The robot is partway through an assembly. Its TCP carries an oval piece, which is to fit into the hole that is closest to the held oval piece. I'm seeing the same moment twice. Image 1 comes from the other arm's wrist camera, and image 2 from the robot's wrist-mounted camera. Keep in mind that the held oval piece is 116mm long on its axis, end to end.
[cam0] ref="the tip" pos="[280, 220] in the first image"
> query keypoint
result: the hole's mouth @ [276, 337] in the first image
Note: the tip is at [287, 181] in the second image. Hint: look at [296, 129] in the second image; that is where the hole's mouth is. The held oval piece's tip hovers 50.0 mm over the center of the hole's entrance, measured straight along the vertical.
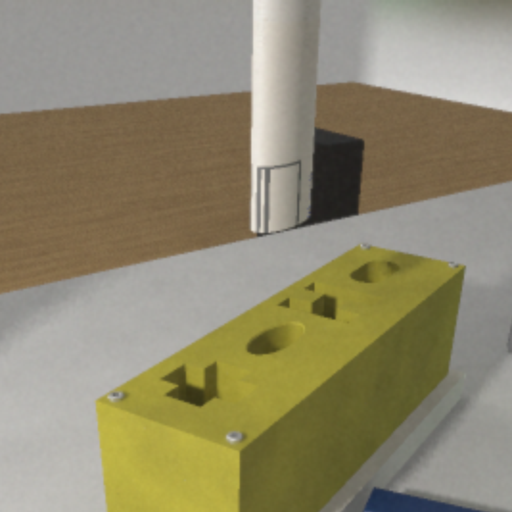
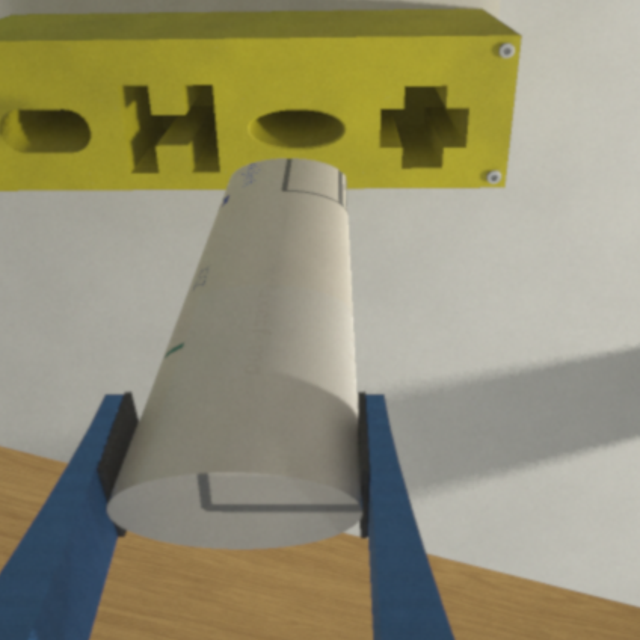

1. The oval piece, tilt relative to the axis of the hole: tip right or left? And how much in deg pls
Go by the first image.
0°

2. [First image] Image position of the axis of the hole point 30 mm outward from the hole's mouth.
[278, 269]

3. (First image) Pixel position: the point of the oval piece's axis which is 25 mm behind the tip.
[283, 154]

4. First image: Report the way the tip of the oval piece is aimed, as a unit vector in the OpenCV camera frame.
[-0.03, 0.84, 0.55]

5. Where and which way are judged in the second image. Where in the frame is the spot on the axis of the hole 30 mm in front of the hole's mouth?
[291, 158]

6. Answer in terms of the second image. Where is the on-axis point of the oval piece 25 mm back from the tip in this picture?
[281, 218]

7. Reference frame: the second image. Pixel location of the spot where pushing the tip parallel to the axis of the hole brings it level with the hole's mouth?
[296, 129]

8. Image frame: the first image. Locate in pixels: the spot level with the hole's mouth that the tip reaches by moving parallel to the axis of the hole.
[276, 337]
